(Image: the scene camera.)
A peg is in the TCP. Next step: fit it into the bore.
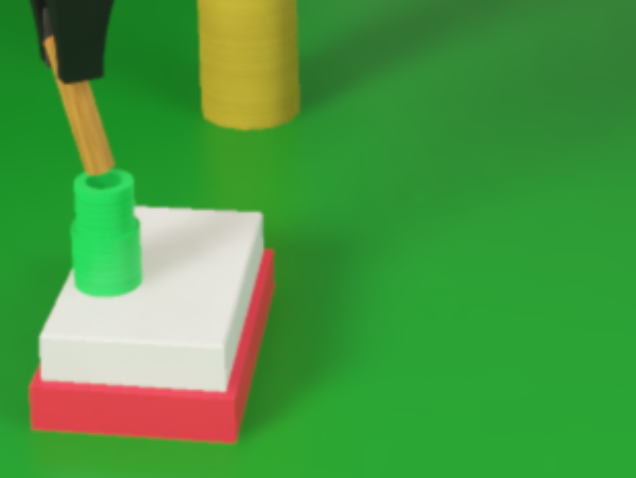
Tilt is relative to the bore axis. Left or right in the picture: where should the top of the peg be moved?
Right
